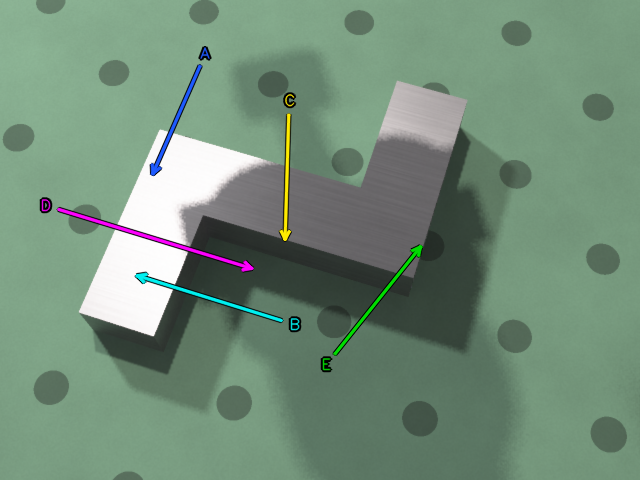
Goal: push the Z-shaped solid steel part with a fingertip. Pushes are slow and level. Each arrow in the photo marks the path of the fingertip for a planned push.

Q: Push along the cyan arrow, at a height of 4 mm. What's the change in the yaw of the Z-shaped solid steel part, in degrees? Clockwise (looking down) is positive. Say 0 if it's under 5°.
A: 14

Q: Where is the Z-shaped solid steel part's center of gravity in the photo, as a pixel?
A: (283, 212)
